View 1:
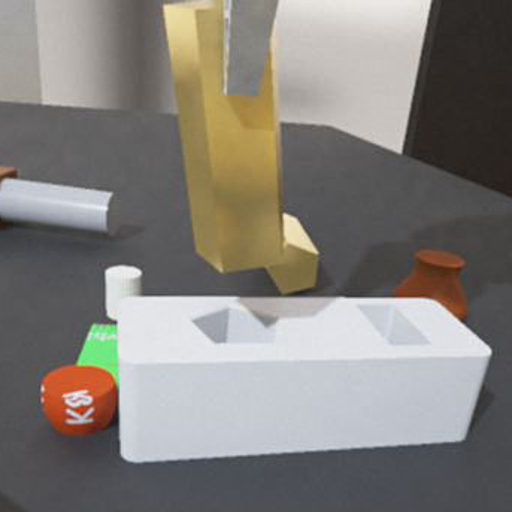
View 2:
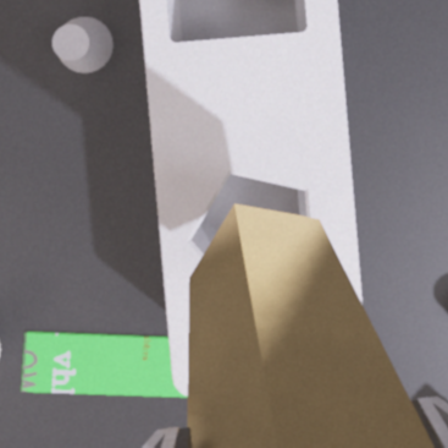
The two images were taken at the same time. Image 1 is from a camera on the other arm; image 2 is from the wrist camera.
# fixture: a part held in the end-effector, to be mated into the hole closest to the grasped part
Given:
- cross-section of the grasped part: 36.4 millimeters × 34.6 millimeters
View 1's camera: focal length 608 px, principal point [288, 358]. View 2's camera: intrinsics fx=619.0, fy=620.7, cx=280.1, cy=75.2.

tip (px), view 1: [243, 251]
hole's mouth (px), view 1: [237, 324]
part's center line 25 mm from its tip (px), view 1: [238, 189]
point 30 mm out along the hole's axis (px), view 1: [243, 256]
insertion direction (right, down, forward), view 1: [-0.11, 0.88, 0.46]
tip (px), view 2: [263, 267]
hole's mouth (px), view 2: [255, 234]
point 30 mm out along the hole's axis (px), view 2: [257, 264]
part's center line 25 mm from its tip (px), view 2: [276, 321]
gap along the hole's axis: 32 mm
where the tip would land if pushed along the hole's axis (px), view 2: [261, 234]
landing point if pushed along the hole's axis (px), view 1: [237, 326]
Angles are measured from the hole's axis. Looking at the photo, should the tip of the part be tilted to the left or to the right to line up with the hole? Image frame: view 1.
To the left.
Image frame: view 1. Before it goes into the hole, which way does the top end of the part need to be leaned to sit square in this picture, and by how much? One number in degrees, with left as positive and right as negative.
-9°
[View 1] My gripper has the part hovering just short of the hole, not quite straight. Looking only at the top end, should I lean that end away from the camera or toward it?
Away from the camera.
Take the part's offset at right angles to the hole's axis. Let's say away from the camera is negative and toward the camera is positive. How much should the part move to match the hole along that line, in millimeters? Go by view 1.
-2 mm
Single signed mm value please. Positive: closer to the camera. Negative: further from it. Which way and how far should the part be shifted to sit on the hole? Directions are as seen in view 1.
-2
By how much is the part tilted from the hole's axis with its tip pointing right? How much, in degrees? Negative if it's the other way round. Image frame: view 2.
-5
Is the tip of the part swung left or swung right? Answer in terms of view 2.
It's swung left.
